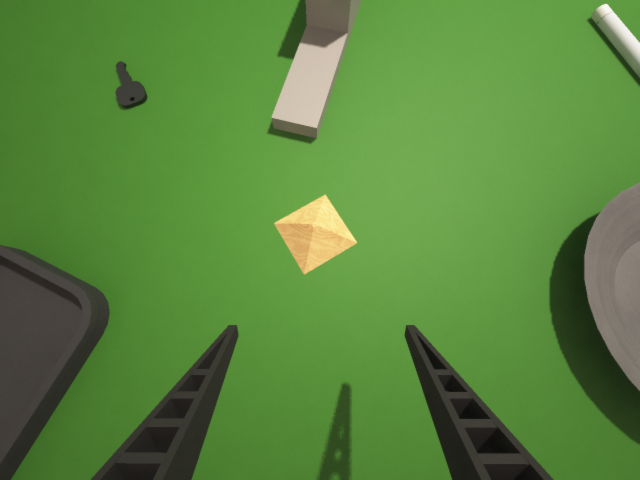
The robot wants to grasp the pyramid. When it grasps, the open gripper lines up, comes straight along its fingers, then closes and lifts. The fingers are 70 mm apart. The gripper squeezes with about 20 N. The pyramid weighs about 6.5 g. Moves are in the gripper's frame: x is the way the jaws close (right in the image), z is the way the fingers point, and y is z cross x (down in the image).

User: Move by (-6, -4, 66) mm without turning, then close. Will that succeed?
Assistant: No

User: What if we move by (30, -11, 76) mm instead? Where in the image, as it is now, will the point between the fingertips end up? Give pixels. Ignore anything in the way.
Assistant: (366, 234)

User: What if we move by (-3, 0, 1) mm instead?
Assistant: (313, 328)

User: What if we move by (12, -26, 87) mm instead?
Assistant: (339, 208)

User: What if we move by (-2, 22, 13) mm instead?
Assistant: (317, 346)

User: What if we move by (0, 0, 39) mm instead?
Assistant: (321, 279)

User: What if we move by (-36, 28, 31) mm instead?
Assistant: (257, 328)

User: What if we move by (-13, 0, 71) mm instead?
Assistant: (302, 252)

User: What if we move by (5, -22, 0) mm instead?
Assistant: (333, 285)
